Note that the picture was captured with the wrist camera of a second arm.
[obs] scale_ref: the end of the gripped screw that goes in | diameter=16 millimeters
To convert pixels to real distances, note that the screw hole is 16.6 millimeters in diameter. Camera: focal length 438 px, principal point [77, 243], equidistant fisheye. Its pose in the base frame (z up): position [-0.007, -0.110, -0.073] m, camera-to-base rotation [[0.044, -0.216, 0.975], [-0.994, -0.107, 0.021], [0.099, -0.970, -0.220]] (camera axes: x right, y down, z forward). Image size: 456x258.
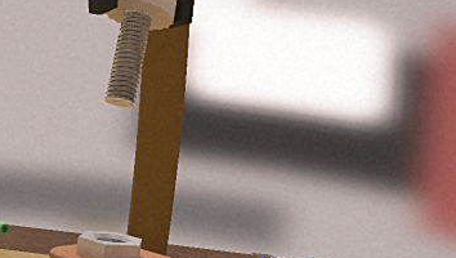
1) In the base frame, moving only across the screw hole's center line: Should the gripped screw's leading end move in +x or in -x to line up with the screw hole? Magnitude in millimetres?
Can't tell exactly from this view: probably between 18.0 mm -x and 4.0 mm -x. I'd look again from closer, or from another side.
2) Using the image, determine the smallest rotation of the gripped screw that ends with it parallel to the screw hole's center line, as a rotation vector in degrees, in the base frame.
[-6, -6, 0]
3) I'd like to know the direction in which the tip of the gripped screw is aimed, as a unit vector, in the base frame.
[-0.11, 0.11, -0.99]
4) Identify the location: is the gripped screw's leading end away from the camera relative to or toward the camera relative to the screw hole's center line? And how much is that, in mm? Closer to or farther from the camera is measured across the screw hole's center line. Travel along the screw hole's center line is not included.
Can't tell exactly from this view: somewhere between 4.0 mm toward and 10.0 mm away. I'd look again from closer, or from another side.
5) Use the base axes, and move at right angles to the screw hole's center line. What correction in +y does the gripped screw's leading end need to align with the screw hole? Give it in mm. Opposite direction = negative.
-2.8
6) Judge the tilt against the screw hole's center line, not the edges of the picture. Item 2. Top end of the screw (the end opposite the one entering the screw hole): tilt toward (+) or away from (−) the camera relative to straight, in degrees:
-7°
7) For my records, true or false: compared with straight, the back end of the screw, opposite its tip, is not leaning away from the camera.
False
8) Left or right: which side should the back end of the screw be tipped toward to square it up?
Left
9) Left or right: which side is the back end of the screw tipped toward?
Right
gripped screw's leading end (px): [119, 103]
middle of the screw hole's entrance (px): [110, 237]
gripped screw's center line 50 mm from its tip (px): [137, 16]
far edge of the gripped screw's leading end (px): [118, 106]
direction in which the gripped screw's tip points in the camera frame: [-0.21, 0.97, 0.11]
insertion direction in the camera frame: [-0.10, 0.97, 0.22]
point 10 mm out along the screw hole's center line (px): [113, 218]
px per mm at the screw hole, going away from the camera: 0.4
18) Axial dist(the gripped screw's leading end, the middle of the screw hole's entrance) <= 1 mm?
no
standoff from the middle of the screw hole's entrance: 68.1 mm
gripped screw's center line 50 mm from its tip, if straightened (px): [128, 11]
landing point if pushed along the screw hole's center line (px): [105, 234]
